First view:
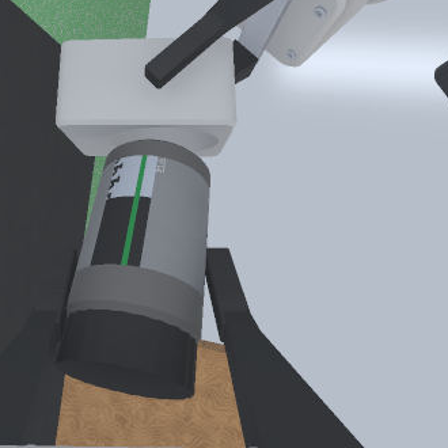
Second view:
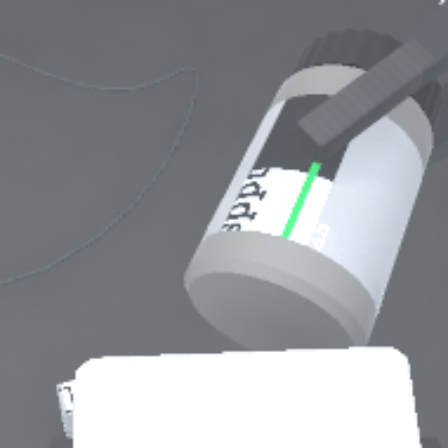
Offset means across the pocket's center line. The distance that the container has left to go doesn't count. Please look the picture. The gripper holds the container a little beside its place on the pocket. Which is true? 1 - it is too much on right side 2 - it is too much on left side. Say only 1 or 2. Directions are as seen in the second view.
1
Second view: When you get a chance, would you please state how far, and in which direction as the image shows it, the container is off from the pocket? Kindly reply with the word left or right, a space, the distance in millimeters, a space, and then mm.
right 5.9 mm
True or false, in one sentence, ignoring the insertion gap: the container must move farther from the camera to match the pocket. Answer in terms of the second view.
False, it must not move farther from the camera.
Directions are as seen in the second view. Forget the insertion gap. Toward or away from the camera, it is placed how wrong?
Too far away from the camera
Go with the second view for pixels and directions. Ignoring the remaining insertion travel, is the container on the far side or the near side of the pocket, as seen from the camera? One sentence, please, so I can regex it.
It is on the far side.
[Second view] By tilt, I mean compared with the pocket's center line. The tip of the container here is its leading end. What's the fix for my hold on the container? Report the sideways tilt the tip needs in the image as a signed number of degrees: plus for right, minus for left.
25°
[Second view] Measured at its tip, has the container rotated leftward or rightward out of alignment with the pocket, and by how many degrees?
Leftward, 25°
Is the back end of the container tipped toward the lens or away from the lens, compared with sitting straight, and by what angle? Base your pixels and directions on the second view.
Away from the lens, 10°
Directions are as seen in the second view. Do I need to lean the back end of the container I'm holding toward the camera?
Yes.
